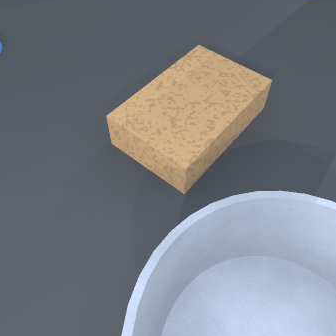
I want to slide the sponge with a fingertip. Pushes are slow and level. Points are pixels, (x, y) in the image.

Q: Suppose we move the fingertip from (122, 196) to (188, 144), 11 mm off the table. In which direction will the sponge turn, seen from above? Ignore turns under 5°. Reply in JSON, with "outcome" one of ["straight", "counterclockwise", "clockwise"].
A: {"outcome": "counterclockwise"}
